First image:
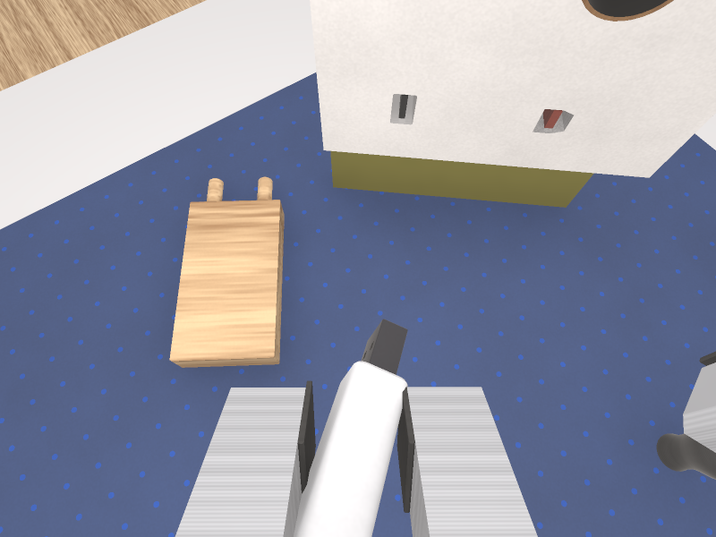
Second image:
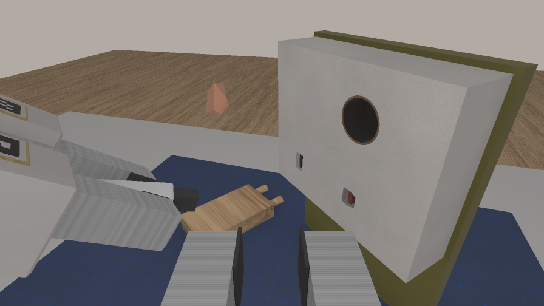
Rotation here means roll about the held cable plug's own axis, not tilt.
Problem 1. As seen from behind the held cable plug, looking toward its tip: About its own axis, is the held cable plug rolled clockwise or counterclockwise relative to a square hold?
Clockwise
